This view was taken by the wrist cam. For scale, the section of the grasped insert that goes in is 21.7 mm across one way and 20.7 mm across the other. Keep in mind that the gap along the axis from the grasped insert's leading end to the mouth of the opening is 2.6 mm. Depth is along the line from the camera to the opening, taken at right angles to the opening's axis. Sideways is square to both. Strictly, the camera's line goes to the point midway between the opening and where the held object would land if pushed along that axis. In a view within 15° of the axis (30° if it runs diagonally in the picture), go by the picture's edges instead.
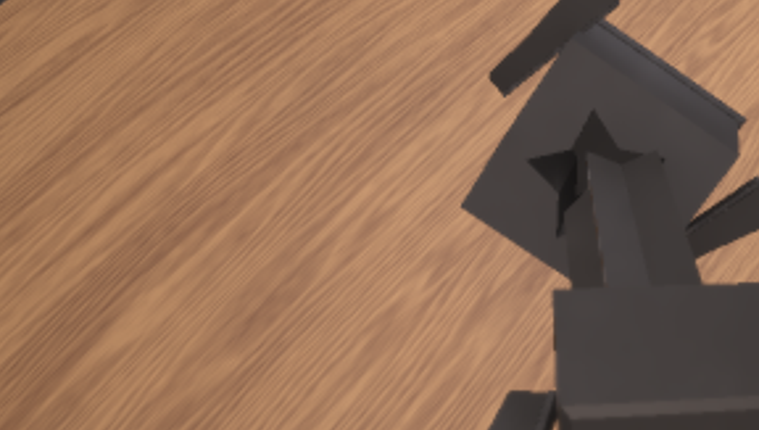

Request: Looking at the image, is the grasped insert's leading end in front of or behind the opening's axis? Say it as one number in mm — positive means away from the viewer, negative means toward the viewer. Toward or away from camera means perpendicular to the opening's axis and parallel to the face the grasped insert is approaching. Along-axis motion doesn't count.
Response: 0.2
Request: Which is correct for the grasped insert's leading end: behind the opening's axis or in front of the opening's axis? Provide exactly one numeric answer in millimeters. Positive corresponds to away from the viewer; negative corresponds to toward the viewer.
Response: 0.2
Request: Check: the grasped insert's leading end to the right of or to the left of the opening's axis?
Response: Right
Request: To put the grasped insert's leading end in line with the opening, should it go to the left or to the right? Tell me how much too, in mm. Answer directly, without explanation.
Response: 5.3 mm left
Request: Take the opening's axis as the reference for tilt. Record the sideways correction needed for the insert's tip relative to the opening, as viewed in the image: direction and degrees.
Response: Right, 12°
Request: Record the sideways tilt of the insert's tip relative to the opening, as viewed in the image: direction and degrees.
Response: Left, 12°
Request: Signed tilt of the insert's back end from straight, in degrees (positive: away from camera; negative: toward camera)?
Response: +3°
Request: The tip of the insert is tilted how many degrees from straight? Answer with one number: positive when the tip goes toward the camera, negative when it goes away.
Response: +3°
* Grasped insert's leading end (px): [620, 195]
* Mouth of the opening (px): [596, 181]
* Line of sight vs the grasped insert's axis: 24 deg
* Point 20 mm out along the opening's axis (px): [582, 213]
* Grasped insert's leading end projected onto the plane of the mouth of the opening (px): [621, 191]
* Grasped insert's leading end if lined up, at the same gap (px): [594, 184]
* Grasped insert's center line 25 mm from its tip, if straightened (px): [606, 239]
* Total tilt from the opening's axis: 13 deg
